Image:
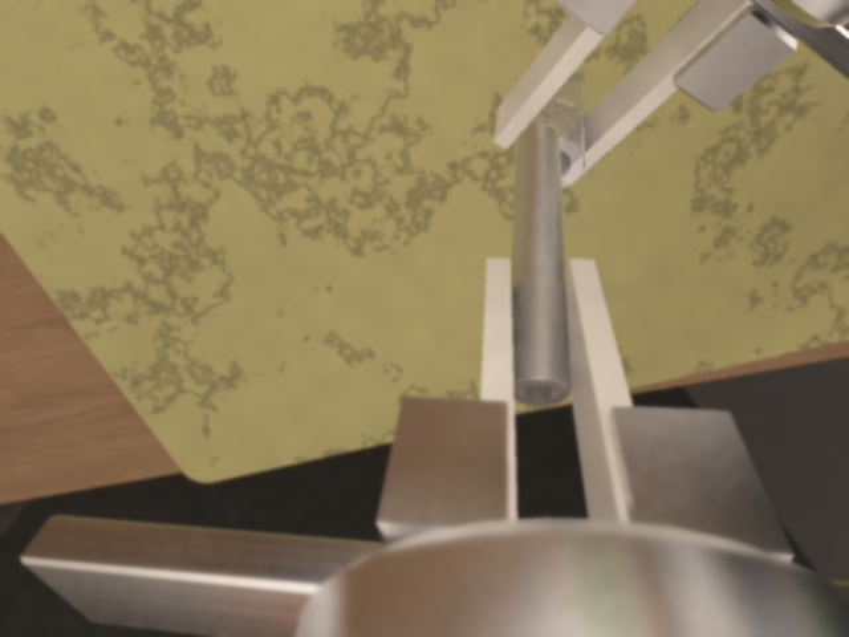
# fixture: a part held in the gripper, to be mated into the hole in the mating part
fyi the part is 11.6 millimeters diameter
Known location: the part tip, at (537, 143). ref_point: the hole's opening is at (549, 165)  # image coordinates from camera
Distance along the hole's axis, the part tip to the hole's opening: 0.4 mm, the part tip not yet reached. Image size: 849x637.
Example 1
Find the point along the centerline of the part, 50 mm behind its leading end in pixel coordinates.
(537, 290)
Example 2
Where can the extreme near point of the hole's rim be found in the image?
(550, 148)
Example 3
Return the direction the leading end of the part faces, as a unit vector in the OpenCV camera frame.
[0.12, -0.82, 0.56]
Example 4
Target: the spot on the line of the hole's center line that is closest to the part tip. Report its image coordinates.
(549, 166)
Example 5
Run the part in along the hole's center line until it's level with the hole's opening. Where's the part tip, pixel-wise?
(537, 142)
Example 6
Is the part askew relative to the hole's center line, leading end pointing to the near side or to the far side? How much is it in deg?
Far side, 1 degree
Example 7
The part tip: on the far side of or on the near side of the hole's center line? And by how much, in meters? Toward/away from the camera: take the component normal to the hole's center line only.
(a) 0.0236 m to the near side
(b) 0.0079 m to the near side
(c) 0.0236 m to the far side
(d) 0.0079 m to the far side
b
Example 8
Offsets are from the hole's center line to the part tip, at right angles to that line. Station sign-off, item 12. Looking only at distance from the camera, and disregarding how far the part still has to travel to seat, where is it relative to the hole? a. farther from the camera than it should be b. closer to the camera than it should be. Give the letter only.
b
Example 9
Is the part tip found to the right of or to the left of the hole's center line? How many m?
Left, 0.0035 m
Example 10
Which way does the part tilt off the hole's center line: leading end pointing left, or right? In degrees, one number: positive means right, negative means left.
-2
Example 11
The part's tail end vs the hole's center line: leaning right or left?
Right
